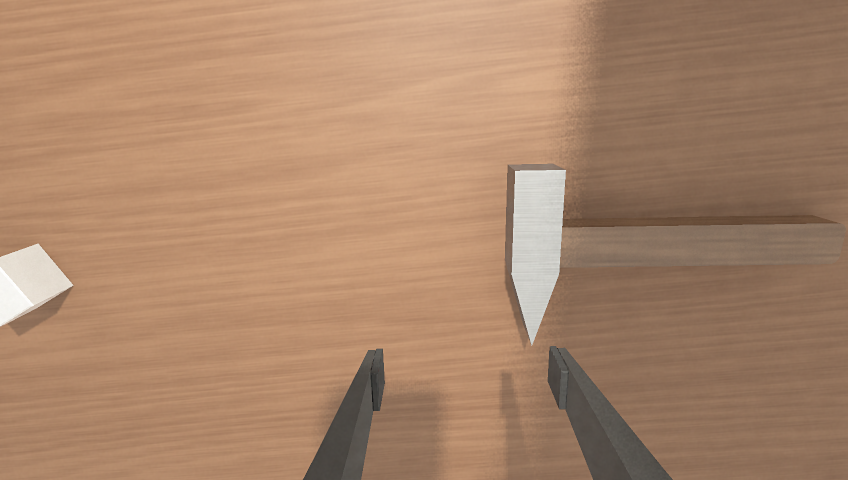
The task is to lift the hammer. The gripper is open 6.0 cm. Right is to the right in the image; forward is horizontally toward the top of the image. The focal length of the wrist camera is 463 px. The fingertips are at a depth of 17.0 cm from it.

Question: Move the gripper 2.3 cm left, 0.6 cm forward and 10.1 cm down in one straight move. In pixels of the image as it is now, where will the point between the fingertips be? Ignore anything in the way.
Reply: (413, 260)

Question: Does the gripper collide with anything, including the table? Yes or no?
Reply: No
